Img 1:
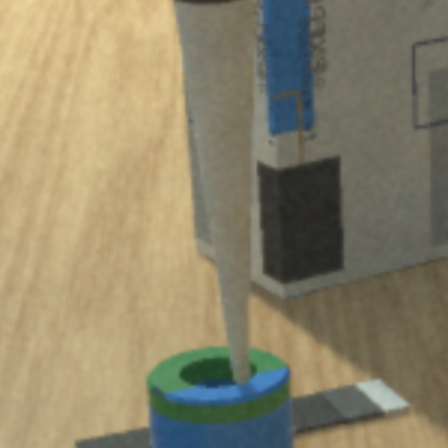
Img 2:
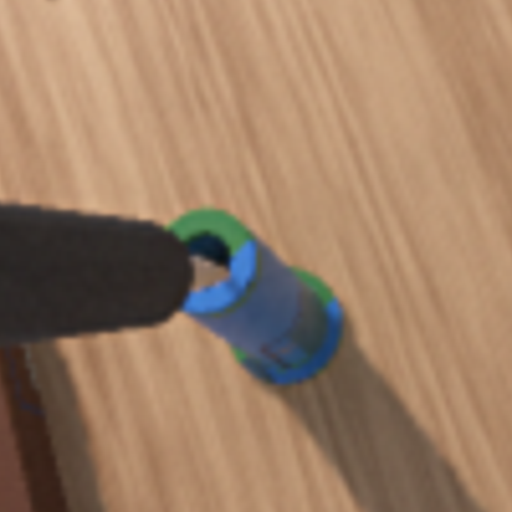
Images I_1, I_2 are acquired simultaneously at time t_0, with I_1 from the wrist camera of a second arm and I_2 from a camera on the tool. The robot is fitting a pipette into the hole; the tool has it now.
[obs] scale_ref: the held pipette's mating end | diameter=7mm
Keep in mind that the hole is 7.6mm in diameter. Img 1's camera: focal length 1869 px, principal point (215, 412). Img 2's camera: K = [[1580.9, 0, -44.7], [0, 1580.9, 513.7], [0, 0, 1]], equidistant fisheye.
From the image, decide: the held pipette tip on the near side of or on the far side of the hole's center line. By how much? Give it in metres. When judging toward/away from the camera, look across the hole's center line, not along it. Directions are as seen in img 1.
0.0030 m to the near side
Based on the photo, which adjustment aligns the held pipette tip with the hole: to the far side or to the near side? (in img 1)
far side
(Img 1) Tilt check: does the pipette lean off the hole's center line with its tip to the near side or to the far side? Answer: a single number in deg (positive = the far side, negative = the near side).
14
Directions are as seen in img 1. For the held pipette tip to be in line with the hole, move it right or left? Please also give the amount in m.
0.0022 m left
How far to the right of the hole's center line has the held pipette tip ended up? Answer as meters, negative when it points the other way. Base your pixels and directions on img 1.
0.0022
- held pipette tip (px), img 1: (241, 380)
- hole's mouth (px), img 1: (218, 371)
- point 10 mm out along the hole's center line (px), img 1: (211, 274)
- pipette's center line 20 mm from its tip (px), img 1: (228, 199)
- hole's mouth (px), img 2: (203, 260)
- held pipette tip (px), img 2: (225, 274)
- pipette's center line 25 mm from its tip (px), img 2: (179, 274)
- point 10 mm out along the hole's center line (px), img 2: (178, 241)
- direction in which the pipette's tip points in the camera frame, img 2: [0.36, -0.14, 0.92]
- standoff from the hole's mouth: 0.0003 m
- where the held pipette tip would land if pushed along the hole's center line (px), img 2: (226, 275)
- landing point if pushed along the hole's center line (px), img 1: (241, 382)
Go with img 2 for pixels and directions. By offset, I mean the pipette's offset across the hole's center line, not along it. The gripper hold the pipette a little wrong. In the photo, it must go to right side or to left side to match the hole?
Left side
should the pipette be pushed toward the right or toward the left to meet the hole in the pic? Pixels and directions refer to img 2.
toward the left
